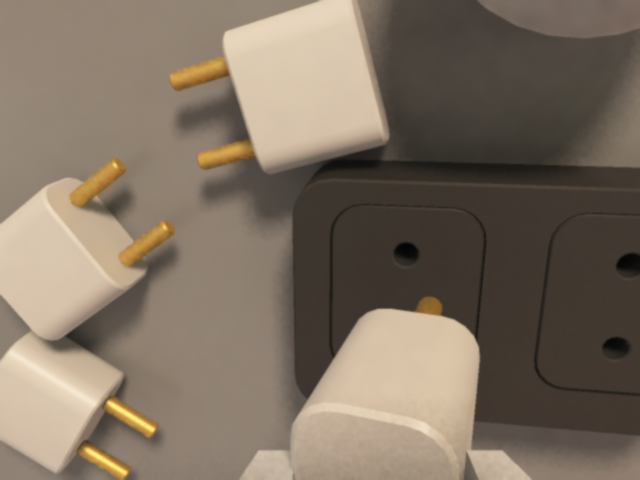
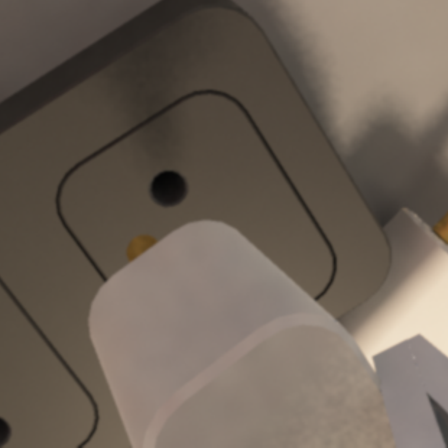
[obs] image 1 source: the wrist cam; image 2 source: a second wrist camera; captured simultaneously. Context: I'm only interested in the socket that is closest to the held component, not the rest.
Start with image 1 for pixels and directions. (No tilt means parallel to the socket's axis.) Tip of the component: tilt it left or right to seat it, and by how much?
Left by 10°

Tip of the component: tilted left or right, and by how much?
Right by 10°

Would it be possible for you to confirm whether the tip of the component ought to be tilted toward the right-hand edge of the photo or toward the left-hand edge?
It ought to be tilted toward the left-hand edge.

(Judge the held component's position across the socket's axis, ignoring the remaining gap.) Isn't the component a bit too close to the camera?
No

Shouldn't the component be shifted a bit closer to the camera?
Yes

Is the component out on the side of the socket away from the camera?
Yes

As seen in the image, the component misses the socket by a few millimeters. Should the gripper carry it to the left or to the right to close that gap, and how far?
To the left, 4.6 mm

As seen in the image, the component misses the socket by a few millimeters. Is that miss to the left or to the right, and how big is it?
To the right, 4.6 mm

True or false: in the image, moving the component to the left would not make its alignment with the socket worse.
True
